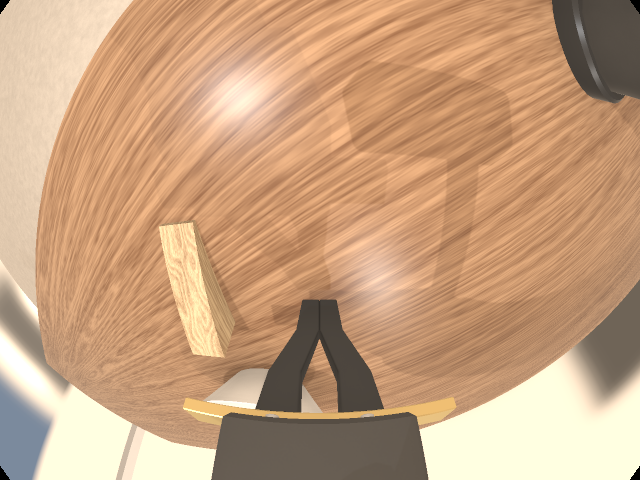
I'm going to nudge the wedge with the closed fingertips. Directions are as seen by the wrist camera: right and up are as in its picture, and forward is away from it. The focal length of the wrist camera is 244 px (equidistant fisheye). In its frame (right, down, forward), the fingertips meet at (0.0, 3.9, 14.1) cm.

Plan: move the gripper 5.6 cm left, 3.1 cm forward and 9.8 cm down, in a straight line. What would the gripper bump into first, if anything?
The bowl

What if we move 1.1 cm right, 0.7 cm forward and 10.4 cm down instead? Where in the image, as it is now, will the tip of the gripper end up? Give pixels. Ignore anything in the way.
(333, 427)

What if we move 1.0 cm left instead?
(303, 305)

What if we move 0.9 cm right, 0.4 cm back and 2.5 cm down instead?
(333, 346)

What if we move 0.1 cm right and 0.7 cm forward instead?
(320, 302)

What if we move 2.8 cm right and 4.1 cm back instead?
(384, 329)

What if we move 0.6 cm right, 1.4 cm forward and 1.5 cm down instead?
(328, 320)
